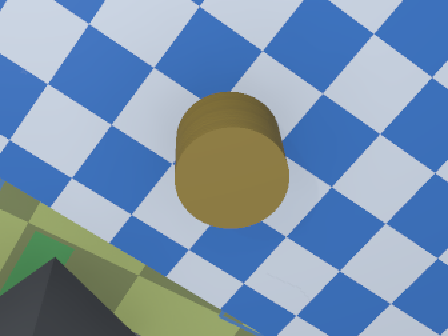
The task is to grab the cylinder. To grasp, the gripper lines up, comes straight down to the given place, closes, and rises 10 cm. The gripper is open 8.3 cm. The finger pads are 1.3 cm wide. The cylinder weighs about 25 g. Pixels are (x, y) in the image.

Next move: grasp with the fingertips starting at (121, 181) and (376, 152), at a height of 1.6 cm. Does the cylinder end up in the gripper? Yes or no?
Yes
